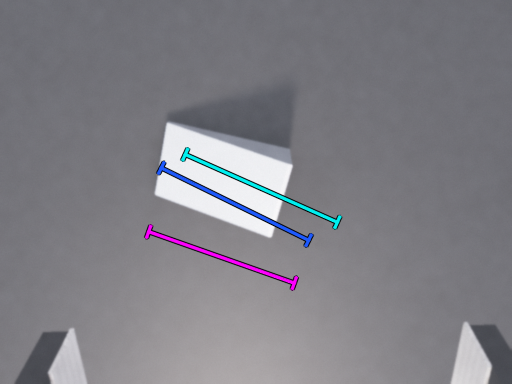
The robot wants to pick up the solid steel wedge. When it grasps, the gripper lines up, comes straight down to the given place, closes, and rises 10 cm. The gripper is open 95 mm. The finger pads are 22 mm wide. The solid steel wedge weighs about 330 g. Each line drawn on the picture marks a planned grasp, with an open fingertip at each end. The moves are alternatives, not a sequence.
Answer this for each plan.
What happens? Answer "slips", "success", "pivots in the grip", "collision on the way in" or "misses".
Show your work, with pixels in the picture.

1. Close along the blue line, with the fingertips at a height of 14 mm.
Open fingertips: [161, 167] and [308, 240]
Way in: clear.
The fingers overlap it by 9 mm from their tips.
They meet a corner or a slope.
That's too steep for friction to hold.
Answer: slips

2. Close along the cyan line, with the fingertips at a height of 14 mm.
Open fingertips: [185, 154] and [337, 222]
Way in: clear.
The fingers overlap it by 9 mm from their tips.
They meet a corner or a slope.
That's too steep for friction to hold.
Answer: slips
